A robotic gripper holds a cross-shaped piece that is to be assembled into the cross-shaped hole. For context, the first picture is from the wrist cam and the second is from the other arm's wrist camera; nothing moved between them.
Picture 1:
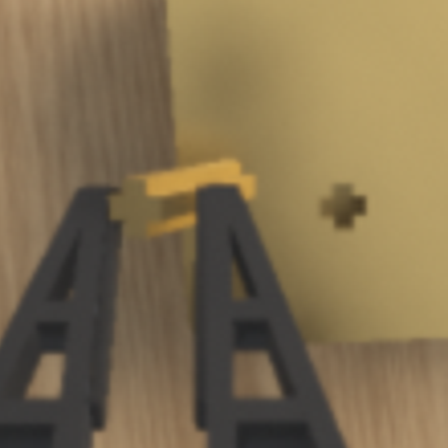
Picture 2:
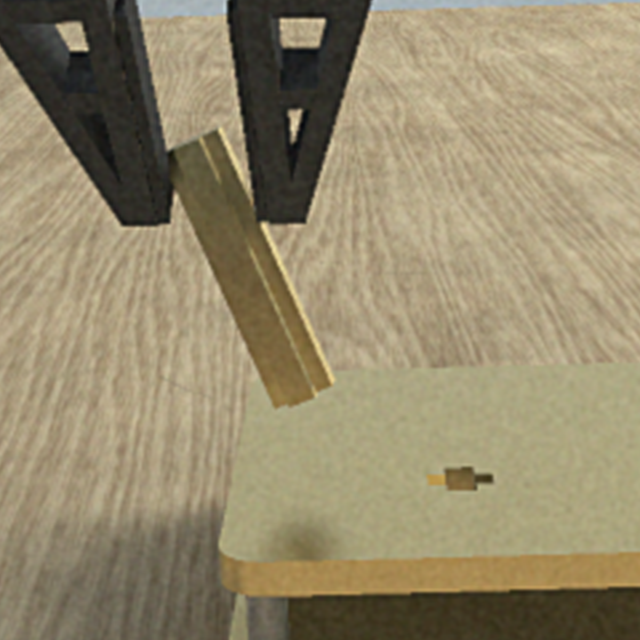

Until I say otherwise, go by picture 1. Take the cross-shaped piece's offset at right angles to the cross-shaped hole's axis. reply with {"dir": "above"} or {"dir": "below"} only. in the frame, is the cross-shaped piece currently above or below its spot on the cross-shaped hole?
{"dir": "above"}

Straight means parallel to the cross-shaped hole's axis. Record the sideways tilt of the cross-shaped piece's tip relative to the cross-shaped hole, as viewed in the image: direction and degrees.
Right, 22°

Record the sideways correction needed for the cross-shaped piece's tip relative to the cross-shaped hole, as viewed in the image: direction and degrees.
Left, 22°

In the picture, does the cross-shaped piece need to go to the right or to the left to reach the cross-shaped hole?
It needs to go to the right.

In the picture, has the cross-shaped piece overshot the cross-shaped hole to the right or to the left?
It has overshot to the left.

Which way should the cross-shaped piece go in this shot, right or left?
It should go right.
